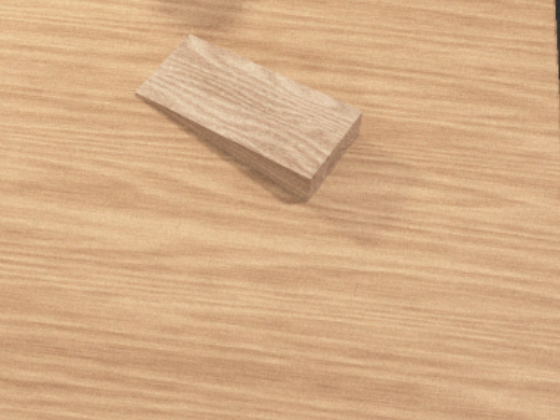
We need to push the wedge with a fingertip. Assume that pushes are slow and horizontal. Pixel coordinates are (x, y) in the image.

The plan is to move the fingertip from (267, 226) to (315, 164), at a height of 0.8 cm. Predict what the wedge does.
It slides, and turns counterclockwise by about 30° (seen from above).
